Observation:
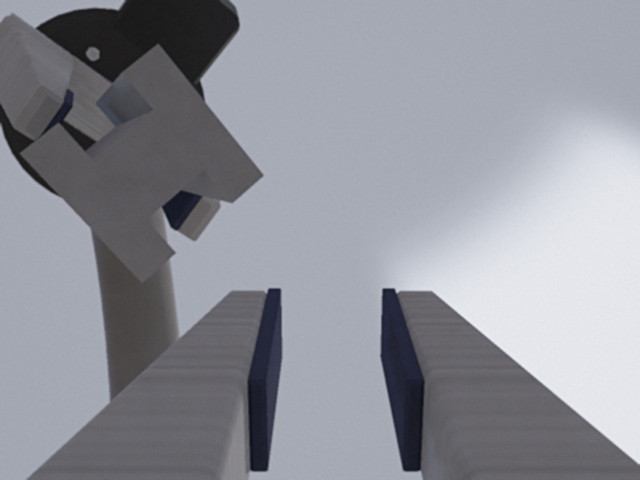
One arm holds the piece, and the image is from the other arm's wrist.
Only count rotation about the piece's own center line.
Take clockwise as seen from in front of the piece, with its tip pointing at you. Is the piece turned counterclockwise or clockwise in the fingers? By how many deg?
Clockwise, 16°

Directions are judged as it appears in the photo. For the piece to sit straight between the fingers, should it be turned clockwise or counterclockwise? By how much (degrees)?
Counterclockwise, 16°
